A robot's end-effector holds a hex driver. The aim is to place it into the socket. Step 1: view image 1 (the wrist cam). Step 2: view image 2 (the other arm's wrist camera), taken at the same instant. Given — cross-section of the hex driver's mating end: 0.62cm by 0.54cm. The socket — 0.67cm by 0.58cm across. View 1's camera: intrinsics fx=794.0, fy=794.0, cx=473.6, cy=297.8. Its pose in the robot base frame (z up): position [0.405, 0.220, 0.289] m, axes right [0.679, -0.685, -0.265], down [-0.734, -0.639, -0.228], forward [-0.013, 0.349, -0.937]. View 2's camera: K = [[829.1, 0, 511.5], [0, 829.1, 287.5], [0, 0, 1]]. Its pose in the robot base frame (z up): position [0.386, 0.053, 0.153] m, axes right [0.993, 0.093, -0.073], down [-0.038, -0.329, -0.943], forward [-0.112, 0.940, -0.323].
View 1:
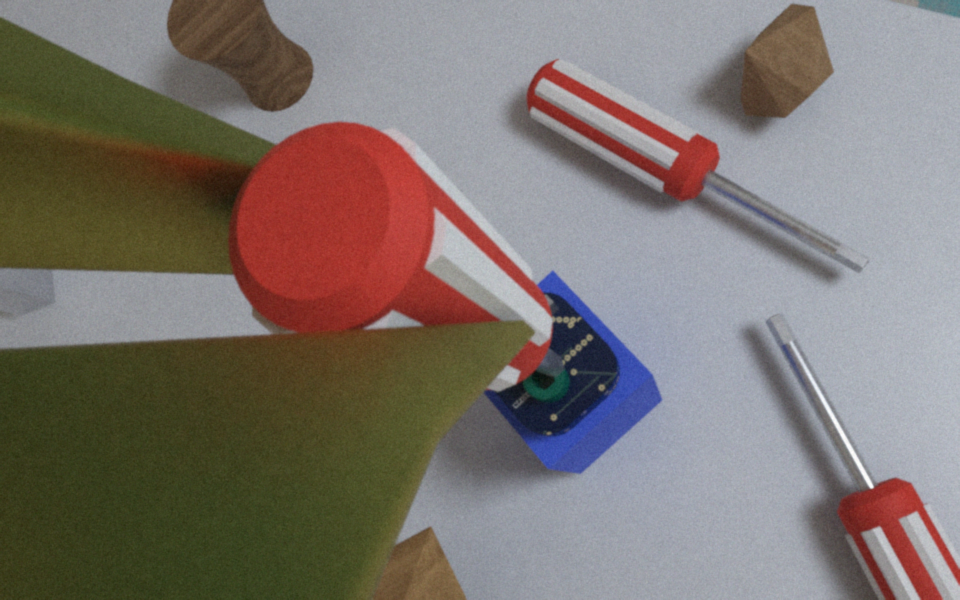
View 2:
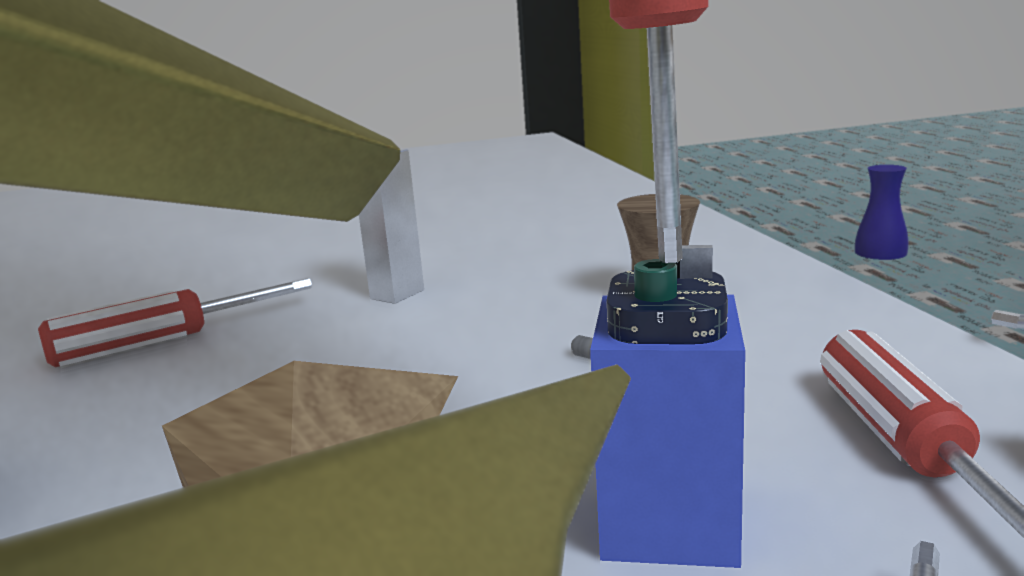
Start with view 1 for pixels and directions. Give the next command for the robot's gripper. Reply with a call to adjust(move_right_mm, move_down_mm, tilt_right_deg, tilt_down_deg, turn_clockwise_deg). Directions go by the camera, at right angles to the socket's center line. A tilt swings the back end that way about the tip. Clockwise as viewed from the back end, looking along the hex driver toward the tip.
adjust(-3.1, 2.8, 1, -2, 3)
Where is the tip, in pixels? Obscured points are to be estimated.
(553, 366)
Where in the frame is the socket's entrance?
(543, 377)
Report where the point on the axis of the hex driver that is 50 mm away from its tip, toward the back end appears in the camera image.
(507, 338)
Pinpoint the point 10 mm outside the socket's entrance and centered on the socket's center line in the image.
(535, 372)
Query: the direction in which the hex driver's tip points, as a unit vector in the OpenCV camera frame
[0.28, 0.19, 0.94]
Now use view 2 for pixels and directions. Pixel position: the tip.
(670, 260)
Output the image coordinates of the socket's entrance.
(655, 265)
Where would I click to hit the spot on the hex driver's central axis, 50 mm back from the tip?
(661, 68)
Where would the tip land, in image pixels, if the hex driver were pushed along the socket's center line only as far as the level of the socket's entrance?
(670, 264)
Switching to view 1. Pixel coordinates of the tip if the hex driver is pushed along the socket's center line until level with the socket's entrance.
(554, 366)
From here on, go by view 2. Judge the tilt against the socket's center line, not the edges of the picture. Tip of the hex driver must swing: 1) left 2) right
1
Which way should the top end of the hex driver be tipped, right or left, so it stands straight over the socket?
It should be tipped right.
